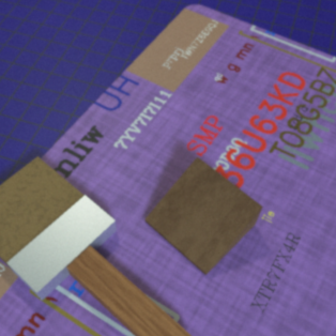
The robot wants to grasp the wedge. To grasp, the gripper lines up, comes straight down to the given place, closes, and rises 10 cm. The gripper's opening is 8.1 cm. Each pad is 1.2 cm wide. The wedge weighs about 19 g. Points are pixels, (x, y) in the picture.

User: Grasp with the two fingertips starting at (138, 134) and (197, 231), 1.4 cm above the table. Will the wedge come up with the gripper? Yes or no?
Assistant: No
